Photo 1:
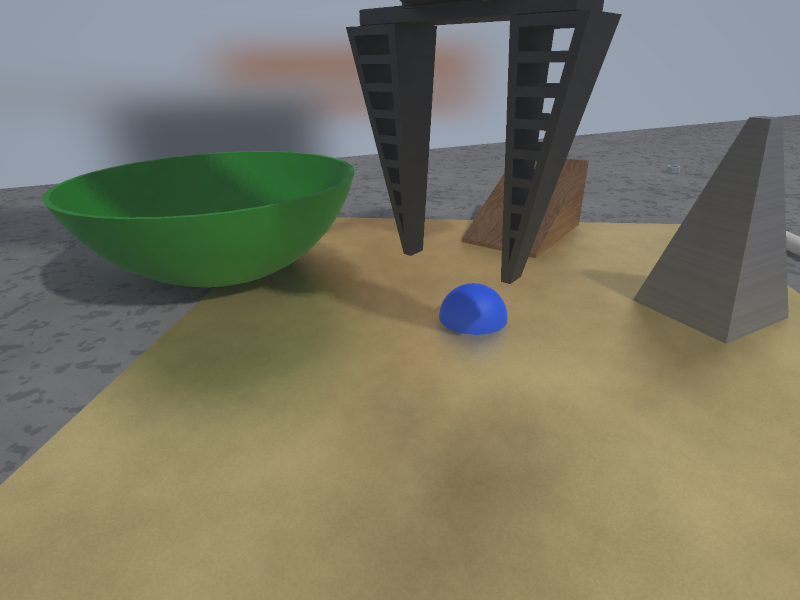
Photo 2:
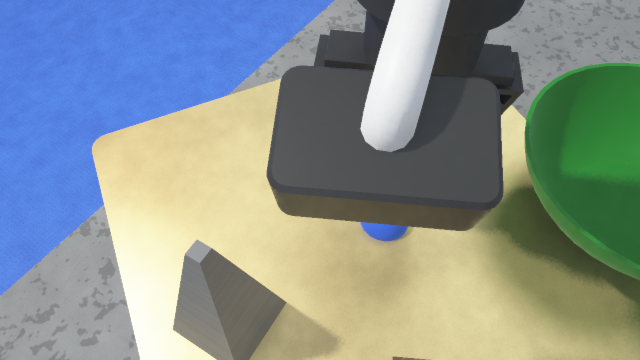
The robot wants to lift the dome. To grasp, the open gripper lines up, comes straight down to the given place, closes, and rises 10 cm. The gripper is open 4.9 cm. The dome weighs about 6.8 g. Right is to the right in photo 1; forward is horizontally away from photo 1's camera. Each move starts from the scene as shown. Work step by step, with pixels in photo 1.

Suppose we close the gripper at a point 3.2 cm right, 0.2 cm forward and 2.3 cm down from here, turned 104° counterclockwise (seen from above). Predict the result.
Open fingertips: (509, 330) and (532, 287)
Their height above the table: 1.1 cm
Way in: clear.
Between the pads: nothing. They close 0.6 cm to the side of it.
Answer: The fingers miss it, and close on air.

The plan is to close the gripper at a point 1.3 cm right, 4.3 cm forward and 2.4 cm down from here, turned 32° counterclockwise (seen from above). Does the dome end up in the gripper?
Open fingertips: (428, 273) and (516, 276)
Their height above the table: 1.1 cm
Way in: clear.
Between the pads: nothing. They close 1.2 cm to the side of it.
Answer: No

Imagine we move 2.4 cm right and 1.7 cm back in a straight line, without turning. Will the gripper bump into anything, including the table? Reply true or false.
Path of the gripper's tip: (458, 264) to (519, 278)
Height above the table: 3.5 cm to 3.5 cm
Nothing is in the way.
Answer: false
